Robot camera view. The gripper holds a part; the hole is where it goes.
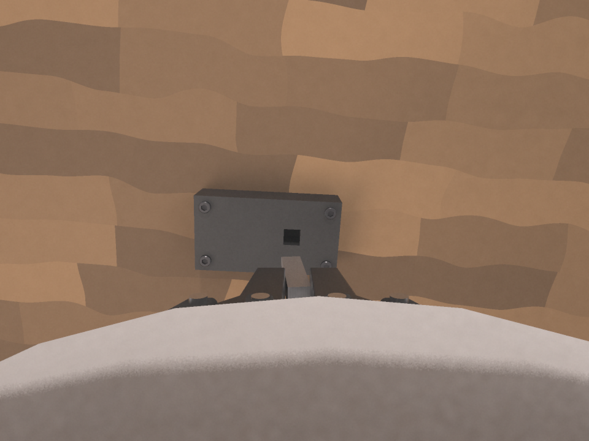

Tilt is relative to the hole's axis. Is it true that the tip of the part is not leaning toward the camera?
Yes
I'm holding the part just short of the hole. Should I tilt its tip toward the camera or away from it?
Toward the camera.
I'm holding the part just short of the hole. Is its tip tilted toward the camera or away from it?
Away from the camera.
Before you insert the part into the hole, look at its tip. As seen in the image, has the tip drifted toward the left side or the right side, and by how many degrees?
The left side, 5 degrees
